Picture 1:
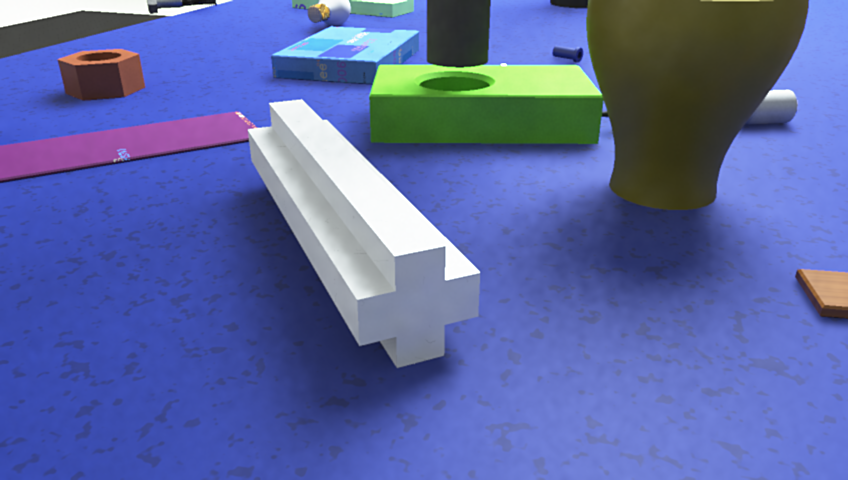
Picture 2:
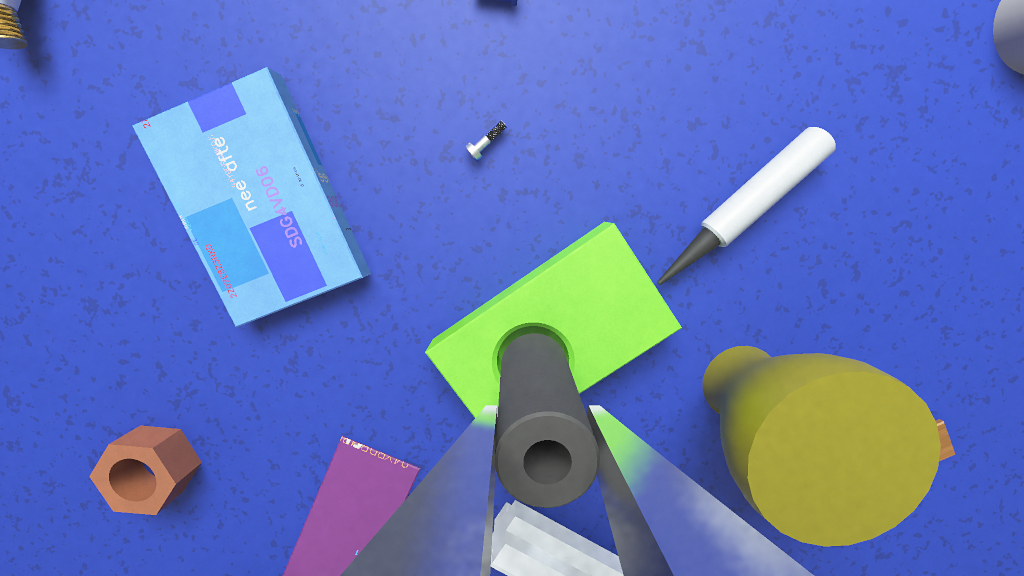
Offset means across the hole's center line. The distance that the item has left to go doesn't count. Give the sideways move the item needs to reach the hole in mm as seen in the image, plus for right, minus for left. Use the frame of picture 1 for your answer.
-0.9 mm

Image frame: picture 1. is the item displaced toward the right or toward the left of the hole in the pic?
toward the right

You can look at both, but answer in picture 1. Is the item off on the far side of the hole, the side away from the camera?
Yes
